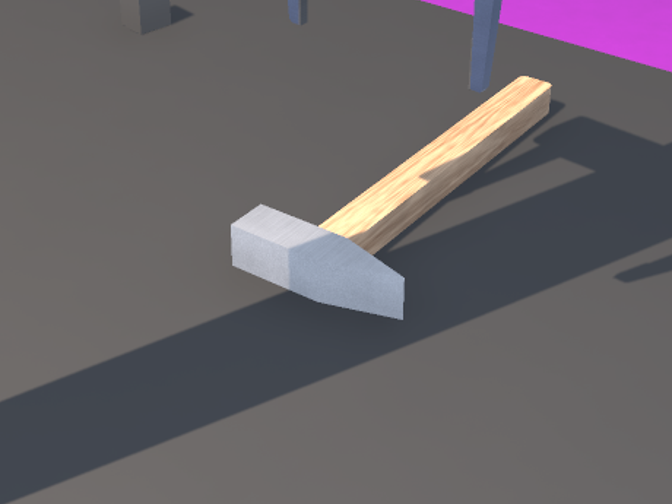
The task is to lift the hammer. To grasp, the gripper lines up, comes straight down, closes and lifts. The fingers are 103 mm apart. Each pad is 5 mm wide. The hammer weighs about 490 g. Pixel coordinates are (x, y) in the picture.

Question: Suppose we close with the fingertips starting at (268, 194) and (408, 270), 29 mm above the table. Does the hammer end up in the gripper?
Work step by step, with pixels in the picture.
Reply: Way in: clear.
Between the pads: nothing. They close 3 mm short of it.
Answer: No.
